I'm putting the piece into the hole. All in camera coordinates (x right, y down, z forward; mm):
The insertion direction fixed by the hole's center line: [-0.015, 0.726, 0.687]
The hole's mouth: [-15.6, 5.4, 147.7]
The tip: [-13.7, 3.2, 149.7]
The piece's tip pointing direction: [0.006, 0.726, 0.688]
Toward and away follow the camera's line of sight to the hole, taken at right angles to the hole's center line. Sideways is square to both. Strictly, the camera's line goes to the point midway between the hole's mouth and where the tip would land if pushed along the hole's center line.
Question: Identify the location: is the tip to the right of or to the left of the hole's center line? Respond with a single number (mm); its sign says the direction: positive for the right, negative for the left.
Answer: 2.3
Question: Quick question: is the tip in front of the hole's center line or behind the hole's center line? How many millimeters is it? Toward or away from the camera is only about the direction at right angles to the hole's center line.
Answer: 2.7 mm behind
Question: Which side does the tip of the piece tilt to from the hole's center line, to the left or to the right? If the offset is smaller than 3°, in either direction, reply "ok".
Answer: ok
